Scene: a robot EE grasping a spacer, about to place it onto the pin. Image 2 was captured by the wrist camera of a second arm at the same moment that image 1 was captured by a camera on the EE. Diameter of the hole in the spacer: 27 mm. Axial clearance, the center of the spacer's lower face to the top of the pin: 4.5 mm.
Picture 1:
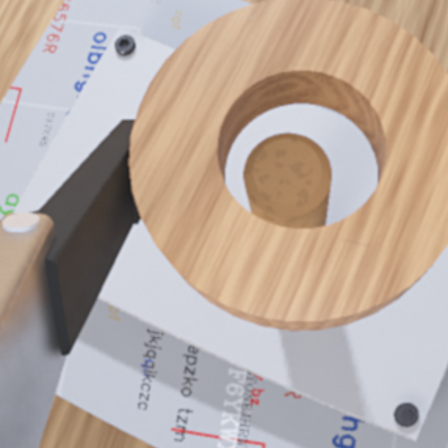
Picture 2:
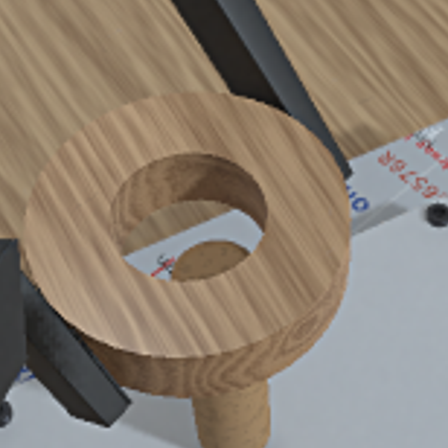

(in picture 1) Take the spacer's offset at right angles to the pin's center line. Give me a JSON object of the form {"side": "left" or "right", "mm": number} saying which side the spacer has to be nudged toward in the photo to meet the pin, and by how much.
{"side": "left", "mm": 2.6}
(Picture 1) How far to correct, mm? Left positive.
2.6 mm
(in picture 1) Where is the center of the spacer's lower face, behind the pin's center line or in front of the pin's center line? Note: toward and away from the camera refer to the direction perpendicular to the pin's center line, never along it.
in front
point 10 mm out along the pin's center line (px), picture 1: (286, 152)
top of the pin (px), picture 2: (215, 270)
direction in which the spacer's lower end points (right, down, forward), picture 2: [0.00, 0.57, 0.82]
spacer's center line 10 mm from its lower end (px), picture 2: (190, 228)
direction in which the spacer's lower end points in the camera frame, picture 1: [0.00, 0.39, 0.92]
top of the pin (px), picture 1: (287, 170)
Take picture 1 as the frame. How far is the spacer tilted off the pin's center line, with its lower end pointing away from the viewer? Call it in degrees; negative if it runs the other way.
0
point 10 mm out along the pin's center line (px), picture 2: (211, 239)
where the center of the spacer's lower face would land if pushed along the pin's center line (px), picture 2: (196, 274)
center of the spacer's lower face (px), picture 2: (194, 260)
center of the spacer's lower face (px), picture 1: (301, 174)
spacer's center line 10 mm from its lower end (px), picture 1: (301, 154)
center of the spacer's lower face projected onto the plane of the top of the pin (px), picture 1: (301, 181)
